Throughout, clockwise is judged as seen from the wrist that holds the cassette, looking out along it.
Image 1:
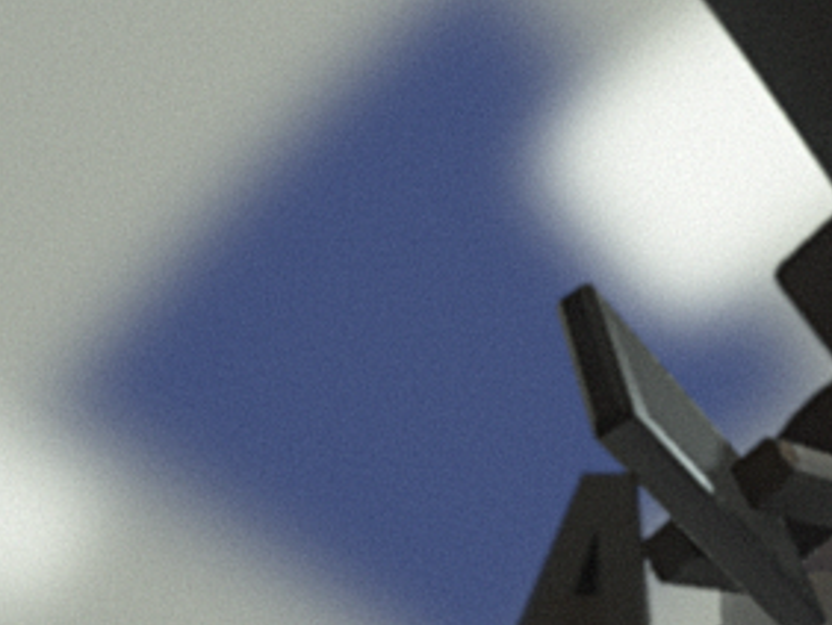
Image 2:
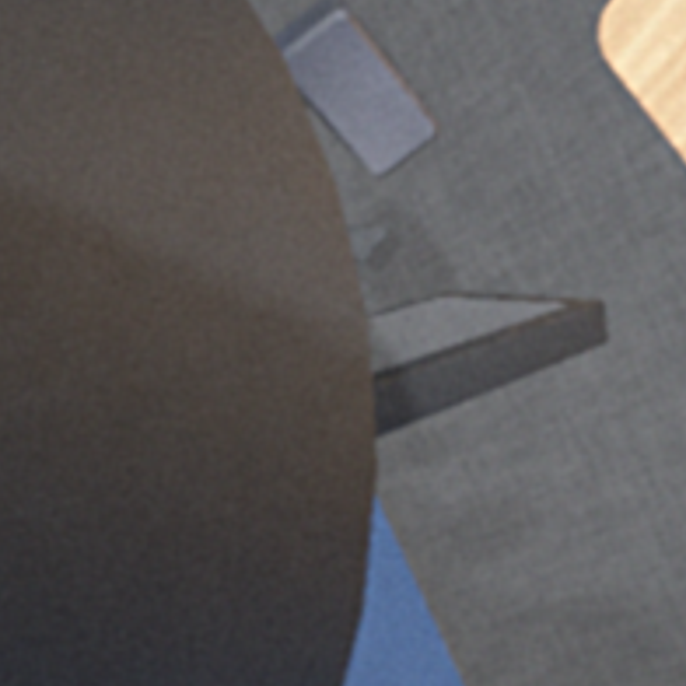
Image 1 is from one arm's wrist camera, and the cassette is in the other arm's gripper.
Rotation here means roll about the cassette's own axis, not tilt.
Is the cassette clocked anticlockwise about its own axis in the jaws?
no
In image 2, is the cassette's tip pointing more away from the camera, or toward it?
away
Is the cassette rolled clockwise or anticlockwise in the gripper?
clockwise
